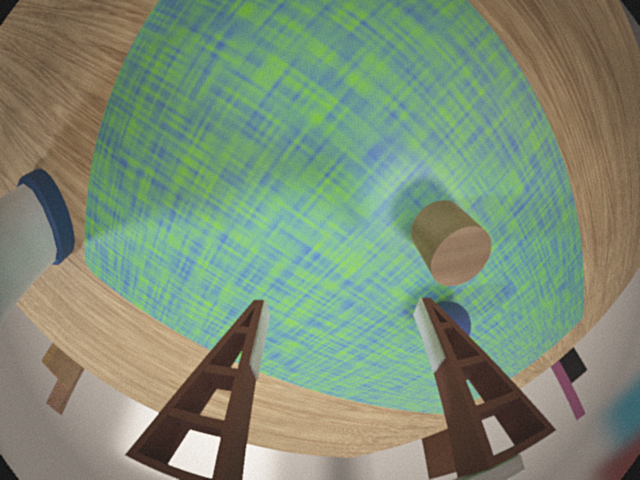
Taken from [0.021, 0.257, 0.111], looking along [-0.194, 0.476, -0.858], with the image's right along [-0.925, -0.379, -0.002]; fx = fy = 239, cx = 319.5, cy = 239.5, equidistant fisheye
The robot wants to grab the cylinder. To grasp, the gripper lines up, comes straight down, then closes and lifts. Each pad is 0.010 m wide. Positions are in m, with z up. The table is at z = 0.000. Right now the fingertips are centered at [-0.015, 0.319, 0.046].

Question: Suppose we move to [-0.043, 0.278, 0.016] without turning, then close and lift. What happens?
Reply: A finger catches its edge, and pushes it aside.

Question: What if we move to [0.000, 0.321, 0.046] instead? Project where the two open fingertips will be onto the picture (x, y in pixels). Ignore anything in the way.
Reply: [234, 300] and [386, 302]

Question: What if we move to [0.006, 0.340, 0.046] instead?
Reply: [215, 322] and [350, 328]

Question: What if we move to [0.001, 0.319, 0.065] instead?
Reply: [217, 332] and [396, 335]

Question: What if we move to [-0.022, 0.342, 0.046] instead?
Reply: [271, 341] and [399, 339]

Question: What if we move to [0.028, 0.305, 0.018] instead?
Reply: [201, 215] and [334, 213]

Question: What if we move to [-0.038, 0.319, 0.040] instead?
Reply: [322, 312] and [447, 306]

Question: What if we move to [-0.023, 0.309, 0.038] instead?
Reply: [297, 285] and [438, 282]
